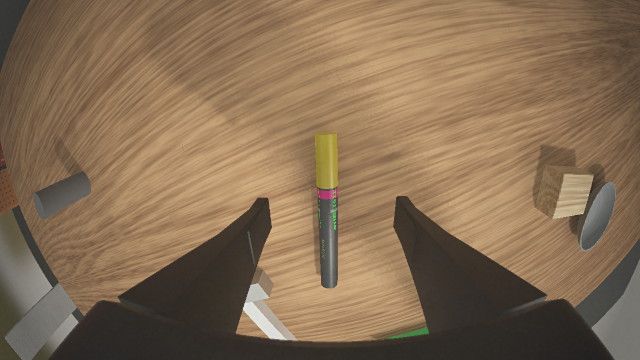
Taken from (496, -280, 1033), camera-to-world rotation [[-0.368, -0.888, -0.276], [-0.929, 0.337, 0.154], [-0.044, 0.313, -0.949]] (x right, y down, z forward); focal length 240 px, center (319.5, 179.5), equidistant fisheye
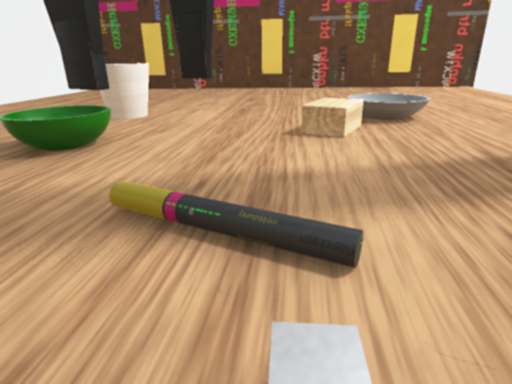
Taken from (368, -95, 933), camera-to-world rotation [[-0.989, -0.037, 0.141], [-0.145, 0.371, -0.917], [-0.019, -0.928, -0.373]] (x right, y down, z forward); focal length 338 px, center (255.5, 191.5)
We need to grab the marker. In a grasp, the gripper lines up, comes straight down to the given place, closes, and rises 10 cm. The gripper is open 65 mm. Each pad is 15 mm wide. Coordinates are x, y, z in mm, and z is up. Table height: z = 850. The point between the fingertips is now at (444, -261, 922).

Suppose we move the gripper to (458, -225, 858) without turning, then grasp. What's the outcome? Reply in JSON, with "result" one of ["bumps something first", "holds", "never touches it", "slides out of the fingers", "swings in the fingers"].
{"result": "bumps something first"}

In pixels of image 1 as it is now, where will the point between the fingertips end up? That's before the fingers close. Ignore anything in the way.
(282, 175)

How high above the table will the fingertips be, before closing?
8 mm

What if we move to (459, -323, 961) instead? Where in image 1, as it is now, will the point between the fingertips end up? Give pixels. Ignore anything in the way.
(480, 166)

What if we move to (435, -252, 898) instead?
(324, 212)

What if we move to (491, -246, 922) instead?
(268, 138)

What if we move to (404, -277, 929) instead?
(384, 269)
